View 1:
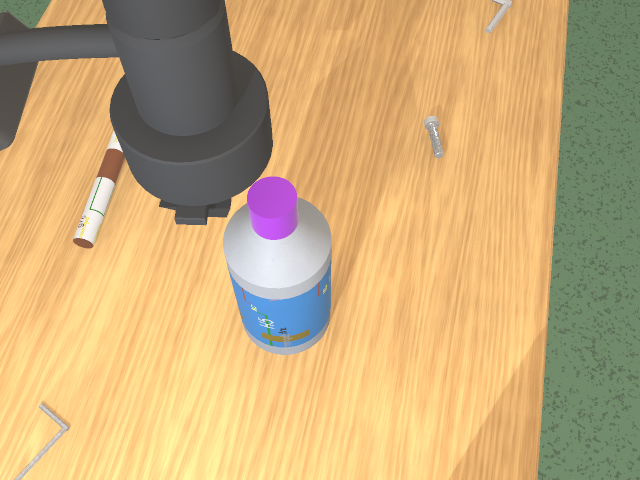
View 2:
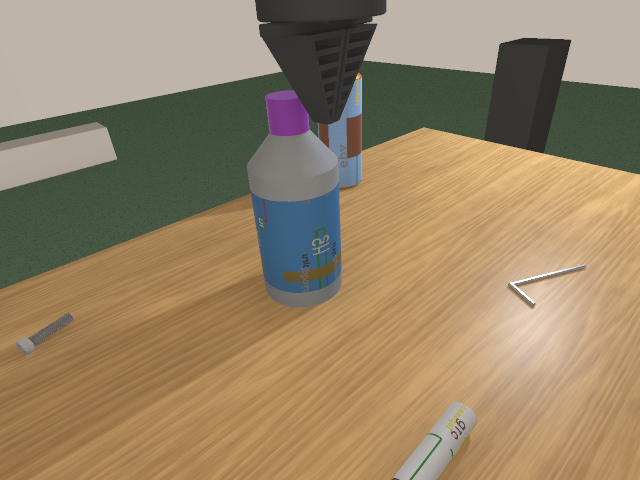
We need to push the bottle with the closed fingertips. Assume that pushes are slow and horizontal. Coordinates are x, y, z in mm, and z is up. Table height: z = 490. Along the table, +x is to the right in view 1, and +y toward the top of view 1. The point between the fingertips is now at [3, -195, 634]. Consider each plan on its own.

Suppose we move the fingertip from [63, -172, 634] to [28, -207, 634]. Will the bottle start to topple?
Yes.

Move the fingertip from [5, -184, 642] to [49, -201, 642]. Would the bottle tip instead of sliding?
Yes

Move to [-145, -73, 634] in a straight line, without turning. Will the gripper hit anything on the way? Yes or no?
No

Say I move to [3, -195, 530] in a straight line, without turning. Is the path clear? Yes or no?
No
